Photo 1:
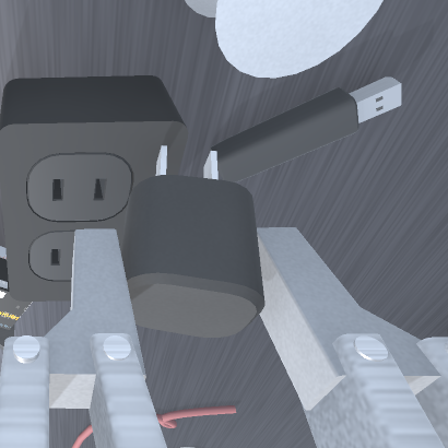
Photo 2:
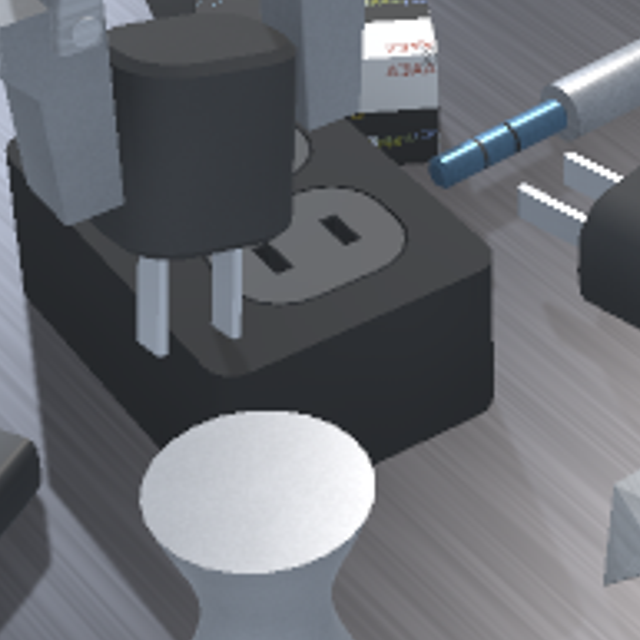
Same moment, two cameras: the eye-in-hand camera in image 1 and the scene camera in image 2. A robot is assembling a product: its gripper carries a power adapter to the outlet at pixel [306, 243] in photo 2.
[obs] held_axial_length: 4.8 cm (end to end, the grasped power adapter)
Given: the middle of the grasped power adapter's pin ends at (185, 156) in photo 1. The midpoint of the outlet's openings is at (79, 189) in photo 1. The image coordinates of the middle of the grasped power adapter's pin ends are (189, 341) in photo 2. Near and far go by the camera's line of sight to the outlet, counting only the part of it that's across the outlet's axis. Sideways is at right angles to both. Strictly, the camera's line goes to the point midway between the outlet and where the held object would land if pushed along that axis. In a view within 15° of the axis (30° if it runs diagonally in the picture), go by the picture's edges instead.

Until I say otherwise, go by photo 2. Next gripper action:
Swing the power adapter's back end 5° left and 16° closer to the camera, pivoting on its tip. Shift the power adapter 19.0 mm right and 24.3 mm farther from the camera. Then push it straight in.
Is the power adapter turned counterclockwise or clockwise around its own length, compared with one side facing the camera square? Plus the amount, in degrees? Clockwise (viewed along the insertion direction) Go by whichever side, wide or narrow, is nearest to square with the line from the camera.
counterclockwise, 30°
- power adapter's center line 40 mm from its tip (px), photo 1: (184, 279)
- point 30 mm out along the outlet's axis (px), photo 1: (87, 261)
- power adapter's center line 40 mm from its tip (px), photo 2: (193, 91)
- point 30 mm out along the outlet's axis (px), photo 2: (298, 89)
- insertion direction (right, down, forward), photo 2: [-0.01, 0.83, 0.55]
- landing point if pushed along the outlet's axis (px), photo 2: (190, 351)
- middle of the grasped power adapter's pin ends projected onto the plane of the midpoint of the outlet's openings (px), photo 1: (183, 152)
